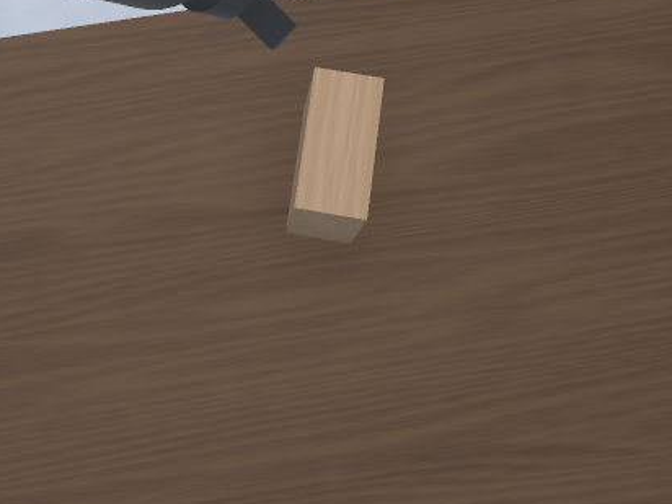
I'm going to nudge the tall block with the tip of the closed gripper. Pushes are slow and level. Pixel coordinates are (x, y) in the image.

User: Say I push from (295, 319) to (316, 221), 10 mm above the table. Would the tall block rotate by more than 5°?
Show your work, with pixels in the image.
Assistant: In the image, it goes mostly up.
The center of mass is at (333, 158). Projected to the push's height, it's at (328, 168).
The push's line passes through the center of mass.
Pushing up, through the center of mass, slides it with almost no turn.
Answer: No
